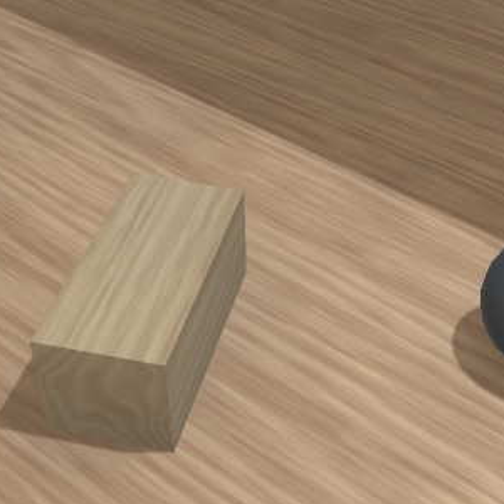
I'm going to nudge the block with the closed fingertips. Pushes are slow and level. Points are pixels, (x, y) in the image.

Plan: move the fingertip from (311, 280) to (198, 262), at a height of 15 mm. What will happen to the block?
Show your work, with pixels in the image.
In the image, it goes mostly left.
The center of mass is at (151, 302). Projected to the push's height, it's at (152, 307).
The push's line passes above the center of mass.
Pushing left, above the center of mass, turns it counterclockwise.
Answer: It slides, and turns counterclockwise by about 15° (seen from above).
